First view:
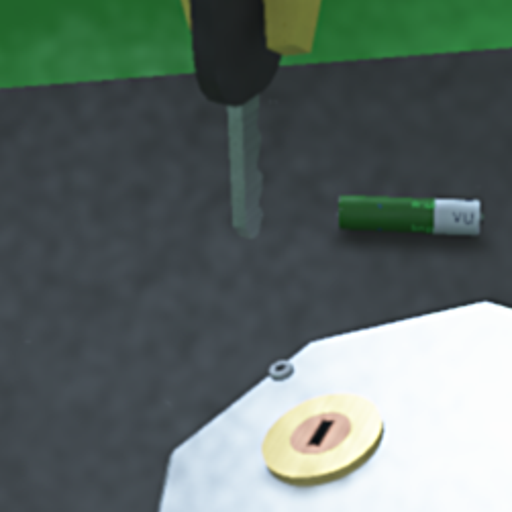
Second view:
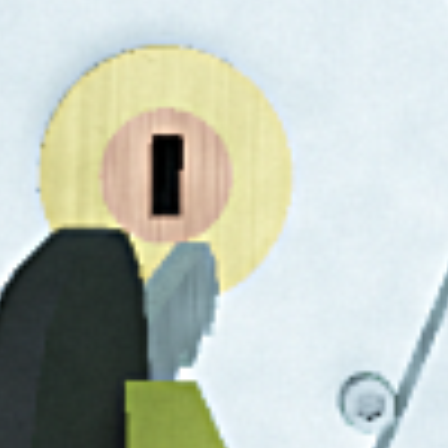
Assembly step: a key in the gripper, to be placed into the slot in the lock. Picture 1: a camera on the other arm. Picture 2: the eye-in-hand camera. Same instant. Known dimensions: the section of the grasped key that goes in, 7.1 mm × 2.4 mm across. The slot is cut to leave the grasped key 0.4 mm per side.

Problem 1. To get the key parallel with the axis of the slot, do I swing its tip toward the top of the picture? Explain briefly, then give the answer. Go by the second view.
Tip at (202, 277)
30 mm back along its center line: (100, 425)
If it were straight, that would be at (245, 356)
The difference has a component of 74.2 px toward the bottom of the picture
At about 17.05 px/mm, that's 74.2 / 17.05 = 4.4 mm
Its rear end leans asin(4.4 / 30) = 8° that way, so its tip points toward the top of the picture
Answer: no

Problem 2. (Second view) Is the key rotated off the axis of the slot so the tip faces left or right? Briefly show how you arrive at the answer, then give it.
Tip at (202, 277)
30 mm back along its center line: (100, 425)
If it were straight, that would be at (245, 356)
The difference has a component of 143.5 px left
At about 16.37 px/mm, that's 143.5 / 16.37 = 8.8 mm
Its rear end leans asin(8.8 / 30) = 17° that way, so its tip points right
Answer: right

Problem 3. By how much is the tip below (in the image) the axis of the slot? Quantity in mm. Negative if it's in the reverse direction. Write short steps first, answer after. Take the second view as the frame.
Tip at (202, 277), slot at (166, 176)
Gap along the axis ≈ 43.6 mm
Pushed straight in, it lands at (164, 206)
Its miss has a component of 30.7 px toward the bottom of the picture
Scale that way ≈ 10.47 px/mm
Offset = 30.7 / 10.47 = 2.9 mm
Answer: 2.9

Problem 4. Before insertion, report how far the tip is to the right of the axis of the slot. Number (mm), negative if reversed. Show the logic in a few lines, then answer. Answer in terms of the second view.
Tip at (202, 277), slot at (166, 176)
Gap along the axis ≈ 43.6 mm
Pushed straight in, it lands at (164, 206)
Its miss has a component of 2.0 px left
Scale that way ≈ 10.19 px/mm
Offset = 2.0 / 10.19 = 0.2 mm
Answer: -0.2

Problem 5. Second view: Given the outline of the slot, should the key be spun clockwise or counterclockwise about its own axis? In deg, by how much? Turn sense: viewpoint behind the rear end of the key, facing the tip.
3° clockwise
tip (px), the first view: (249, 234)
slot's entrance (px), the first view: (320, 432)
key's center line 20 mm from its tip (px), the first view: (245, 121)
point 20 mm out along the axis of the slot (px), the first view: (287, 353)
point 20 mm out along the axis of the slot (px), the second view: (181, 200)
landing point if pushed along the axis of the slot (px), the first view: (327, 423)

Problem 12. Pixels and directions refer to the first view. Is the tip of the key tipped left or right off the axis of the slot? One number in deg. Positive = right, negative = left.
-19

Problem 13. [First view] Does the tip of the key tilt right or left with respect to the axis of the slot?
left
